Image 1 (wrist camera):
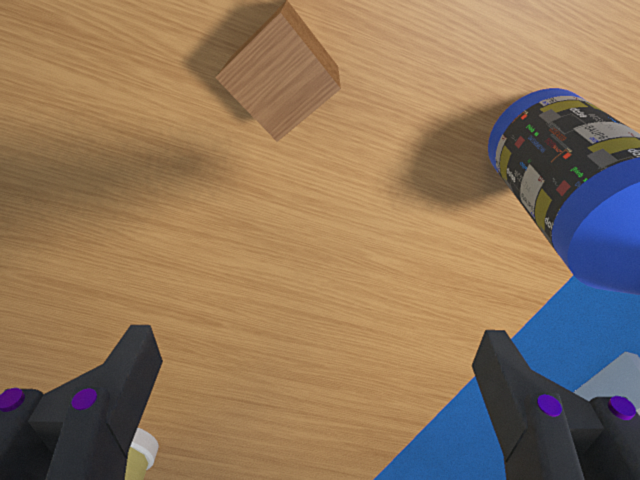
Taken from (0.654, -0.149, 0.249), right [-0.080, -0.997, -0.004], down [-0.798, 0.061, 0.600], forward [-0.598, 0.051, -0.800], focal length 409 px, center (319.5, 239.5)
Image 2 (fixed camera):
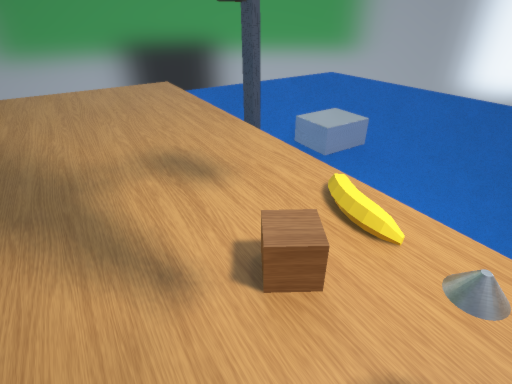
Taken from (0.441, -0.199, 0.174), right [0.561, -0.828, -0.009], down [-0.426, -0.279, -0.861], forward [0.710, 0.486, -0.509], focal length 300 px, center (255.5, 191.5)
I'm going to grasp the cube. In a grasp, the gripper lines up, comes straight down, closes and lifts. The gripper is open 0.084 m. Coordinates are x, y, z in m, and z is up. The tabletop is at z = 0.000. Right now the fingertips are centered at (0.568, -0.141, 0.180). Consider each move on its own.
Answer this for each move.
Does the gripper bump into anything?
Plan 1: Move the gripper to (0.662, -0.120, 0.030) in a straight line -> No.
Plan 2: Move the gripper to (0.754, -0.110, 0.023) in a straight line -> No.
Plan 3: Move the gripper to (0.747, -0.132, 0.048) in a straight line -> No.
